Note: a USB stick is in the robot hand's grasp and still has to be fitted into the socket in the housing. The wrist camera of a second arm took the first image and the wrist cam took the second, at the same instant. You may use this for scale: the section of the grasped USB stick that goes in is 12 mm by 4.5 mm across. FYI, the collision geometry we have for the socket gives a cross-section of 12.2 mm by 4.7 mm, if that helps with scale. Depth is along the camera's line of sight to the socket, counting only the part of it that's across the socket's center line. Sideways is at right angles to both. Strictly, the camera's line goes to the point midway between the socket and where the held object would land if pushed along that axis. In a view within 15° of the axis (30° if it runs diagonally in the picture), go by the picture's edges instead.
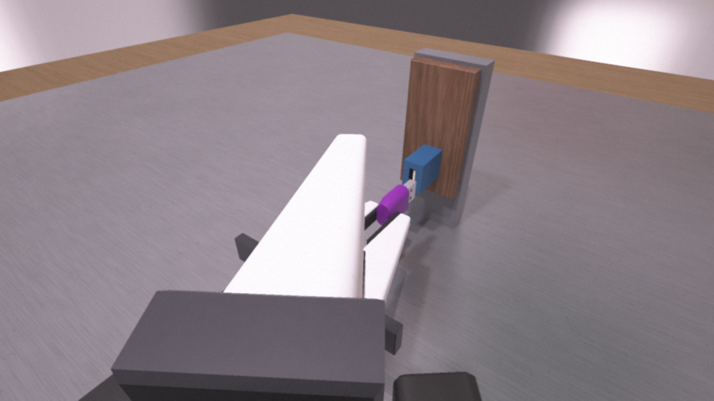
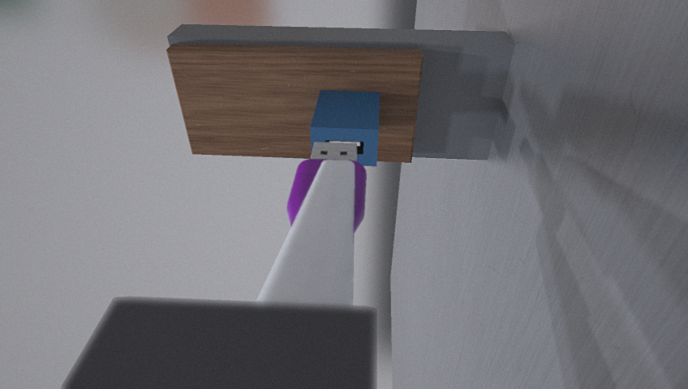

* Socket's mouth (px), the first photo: [411, 177]
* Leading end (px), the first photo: [412, 188]
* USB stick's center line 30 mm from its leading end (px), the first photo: [385, 212]
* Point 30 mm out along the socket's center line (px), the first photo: [386, 198]
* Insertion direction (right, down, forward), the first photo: [0.59, -0.46, 0.66]
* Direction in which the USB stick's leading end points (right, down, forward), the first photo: [0.59, -0.46, 0.66]
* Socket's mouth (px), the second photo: [344, 147]
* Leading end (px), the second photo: [335, 149]
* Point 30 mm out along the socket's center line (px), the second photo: [336, 207]
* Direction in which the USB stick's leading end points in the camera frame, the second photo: [0.07, -0.61, 0.79]
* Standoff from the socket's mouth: 13.3 mm
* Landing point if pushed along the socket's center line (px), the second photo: [339, 125]
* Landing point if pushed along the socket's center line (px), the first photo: [422, 179]
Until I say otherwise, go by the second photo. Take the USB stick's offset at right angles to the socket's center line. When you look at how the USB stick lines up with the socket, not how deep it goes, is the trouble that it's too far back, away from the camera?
No
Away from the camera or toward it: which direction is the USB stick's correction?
Away from the camera.
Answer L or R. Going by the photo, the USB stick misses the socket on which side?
L
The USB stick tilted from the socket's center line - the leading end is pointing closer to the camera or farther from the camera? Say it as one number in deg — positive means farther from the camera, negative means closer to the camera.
0
